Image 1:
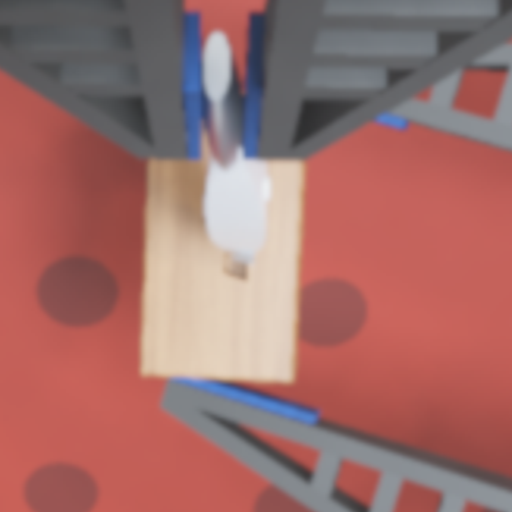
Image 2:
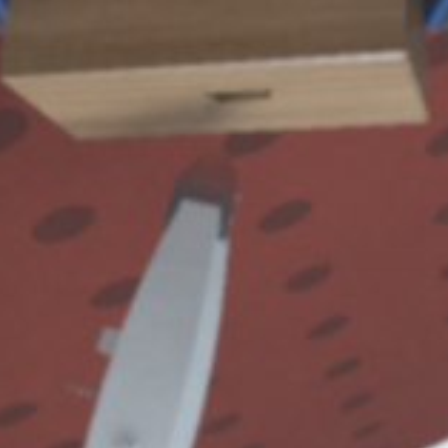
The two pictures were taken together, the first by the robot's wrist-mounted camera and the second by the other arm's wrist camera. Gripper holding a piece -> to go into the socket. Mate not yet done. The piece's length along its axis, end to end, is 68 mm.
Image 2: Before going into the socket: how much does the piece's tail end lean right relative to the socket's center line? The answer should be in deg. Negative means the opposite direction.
-14

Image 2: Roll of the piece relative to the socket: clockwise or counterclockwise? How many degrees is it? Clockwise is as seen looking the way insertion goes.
counterclockwise, 2 deg

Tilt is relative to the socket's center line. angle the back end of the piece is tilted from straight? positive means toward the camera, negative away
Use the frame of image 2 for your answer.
-3°

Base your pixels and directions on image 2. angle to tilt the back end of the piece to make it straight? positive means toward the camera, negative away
+3°

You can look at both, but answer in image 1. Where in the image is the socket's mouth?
[236, 255]

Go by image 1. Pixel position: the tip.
[245, 246]

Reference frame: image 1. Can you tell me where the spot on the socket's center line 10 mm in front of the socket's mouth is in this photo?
[231, 258]

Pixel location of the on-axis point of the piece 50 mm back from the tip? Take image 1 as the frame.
[227, 131]

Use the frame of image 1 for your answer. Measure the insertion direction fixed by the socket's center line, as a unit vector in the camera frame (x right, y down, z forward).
[0.09, -0.10, 0.99]

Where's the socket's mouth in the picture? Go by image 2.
[240, 95]

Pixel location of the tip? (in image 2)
[220, 155]

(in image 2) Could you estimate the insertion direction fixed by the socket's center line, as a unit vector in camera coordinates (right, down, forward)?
[0.03, -0.97, 0.24]

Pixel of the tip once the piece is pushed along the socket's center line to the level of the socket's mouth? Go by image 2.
[222, 92]

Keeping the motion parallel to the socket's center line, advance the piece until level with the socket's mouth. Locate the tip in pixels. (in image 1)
[248, 244]

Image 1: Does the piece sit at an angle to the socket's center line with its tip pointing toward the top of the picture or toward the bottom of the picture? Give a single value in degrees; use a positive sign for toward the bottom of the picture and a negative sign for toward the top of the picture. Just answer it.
14

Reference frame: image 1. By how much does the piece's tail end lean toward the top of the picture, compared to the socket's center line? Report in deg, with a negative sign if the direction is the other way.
14
